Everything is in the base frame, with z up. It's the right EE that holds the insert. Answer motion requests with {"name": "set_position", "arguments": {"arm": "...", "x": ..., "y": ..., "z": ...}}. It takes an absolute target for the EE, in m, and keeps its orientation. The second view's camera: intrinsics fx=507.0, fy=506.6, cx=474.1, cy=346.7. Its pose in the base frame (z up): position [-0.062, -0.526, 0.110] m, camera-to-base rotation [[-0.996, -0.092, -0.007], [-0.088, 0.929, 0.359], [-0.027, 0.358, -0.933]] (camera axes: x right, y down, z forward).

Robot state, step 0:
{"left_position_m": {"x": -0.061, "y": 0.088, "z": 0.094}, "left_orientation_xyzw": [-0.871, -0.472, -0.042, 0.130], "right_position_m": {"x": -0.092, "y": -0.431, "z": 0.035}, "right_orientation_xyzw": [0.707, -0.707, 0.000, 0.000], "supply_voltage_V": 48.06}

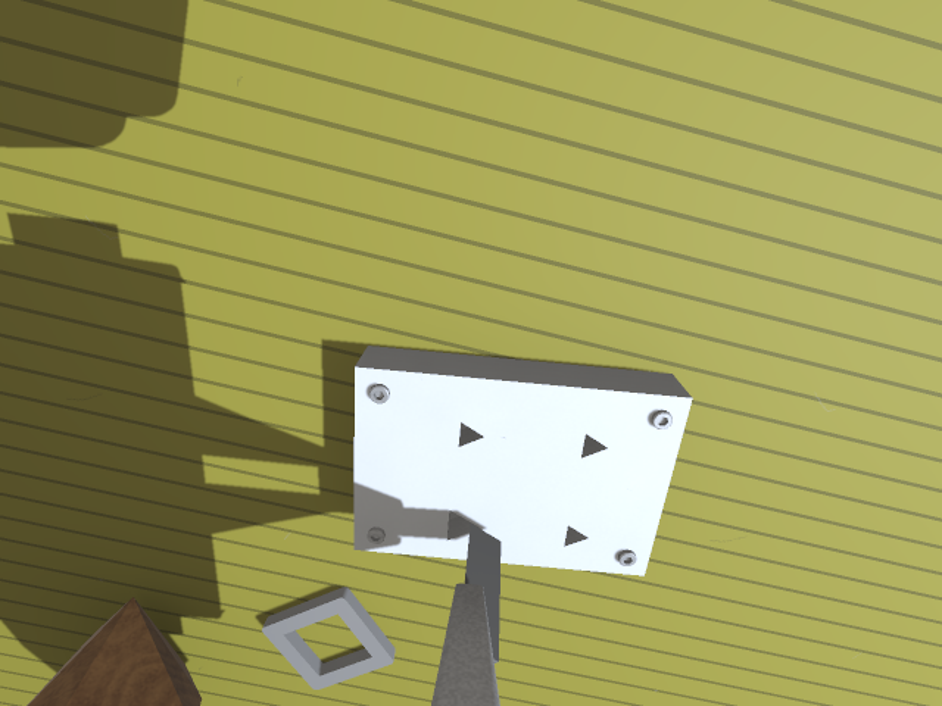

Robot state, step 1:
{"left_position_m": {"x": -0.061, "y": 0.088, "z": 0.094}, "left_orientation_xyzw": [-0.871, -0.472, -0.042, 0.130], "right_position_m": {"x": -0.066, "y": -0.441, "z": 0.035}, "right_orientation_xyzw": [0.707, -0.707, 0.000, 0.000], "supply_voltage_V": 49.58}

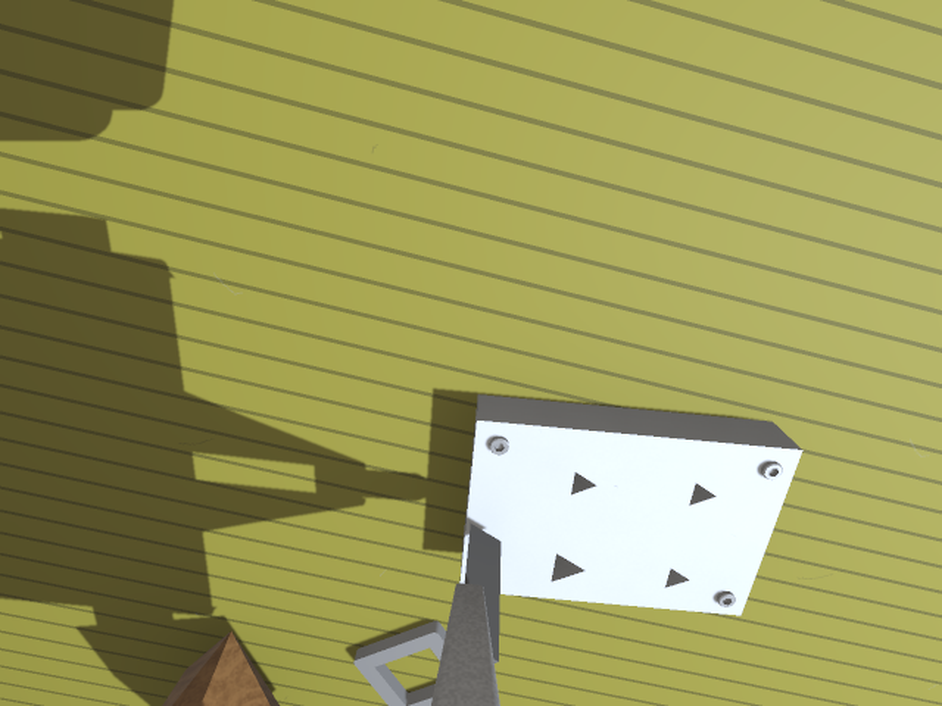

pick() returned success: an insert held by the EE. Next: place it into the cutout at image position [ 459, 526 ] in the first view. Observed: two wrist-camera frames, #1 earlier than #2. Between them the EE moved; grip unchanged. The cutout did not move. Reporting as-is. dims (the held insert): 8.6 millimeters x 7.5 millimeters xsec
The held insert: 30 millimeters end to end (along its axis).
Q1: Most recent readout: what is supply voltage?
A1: 49.58 V
